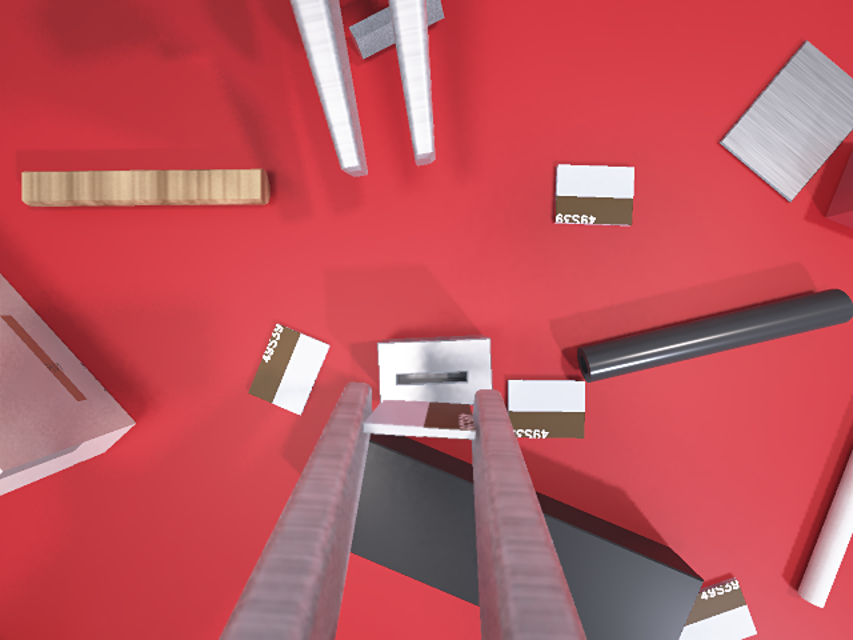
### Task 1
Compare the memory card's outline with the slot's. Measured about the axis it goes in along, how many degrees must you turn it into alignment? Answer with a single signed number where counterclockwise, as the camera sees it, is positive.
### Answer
+5.5 degrees

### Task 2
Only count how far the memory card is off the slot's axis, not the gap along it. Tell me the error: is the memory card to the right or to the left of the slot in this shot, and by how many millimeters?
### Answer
To the left, 1.6 millimeters

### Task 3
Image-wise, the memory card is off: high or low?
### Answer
Low

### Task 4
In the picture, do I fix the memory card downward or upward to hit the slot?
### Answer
Fix it upward in the picture.

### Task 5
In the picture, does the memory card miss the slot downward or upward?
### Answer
It misses downward in the picture.

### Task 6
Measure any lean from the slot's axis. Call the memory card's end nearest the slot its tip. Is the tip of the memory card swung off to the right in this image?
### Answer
Yes.

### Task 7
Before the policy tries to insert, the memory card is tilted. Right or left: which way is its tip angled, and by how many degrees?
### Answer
Right, 2.1 degrees

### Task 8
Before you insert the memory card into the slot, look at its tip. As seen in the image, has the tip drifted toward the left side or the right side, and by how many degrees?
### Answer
The right side, 2.1 degrees
